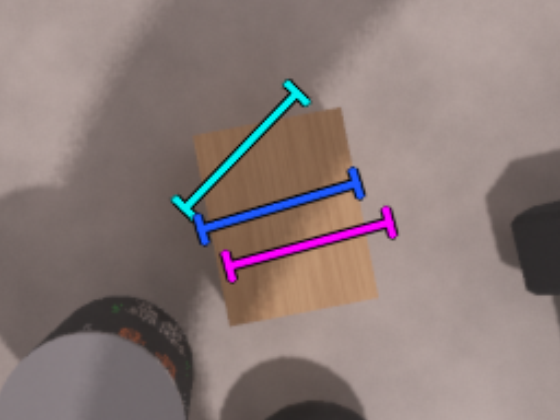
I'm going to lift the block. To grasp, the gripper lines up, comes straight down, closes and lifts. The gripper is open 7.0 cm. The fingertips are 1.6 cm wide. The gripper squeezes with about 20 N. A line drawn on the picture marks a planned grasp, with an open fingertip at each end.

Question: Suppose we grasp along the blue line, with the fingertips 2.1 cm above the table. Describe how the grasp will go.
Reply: It's held firmly, and lifts cleanly.
